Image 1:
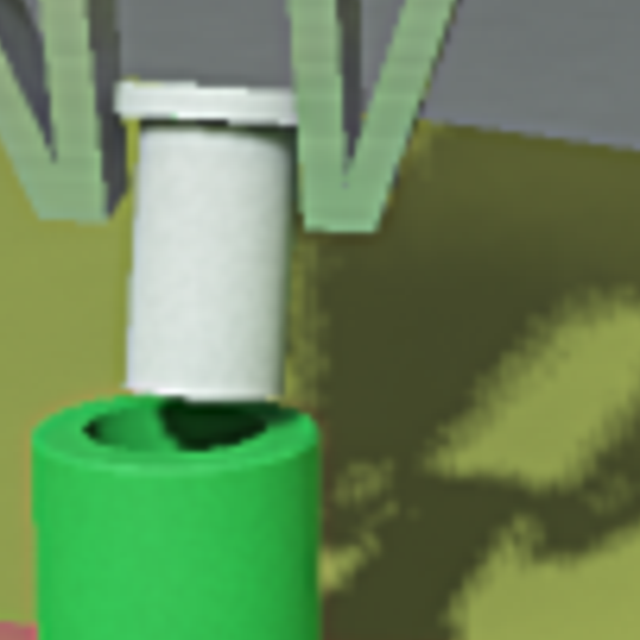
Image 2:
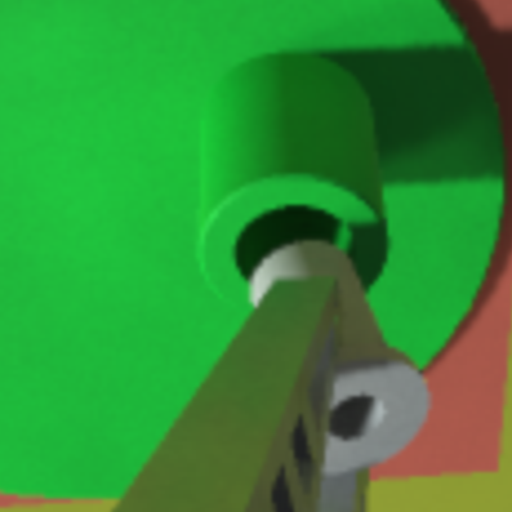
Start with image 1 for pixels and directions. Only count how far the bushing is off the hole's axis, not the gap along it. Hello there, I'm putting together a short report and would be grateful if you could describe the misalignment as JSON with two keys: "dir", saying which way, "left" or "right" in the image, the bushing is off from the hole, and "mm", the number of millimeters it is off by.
{"dir": "right", "mm": 1.9}

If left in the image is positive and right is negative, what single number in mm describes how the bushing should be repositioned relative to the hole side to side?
+1.9 mm

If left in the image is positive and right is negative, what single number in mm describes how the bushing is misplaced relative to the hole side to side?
-1.9 mm

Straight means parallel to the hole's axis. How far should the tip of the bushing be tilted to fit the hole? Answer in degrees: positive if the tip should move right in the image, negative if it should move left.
+4°

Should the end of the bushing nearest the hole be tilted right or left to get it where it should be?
right

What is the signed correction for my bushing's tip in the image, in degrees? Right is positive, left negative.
4°

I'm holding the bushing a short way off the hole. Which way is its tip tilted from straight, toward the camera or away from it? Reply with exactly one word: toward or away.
toward

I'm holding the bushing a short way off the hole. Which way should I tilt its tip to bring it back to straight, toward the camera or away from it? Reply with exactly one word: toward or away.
away

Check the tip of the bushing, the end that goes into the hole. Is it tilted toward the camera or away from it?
Toward the camera
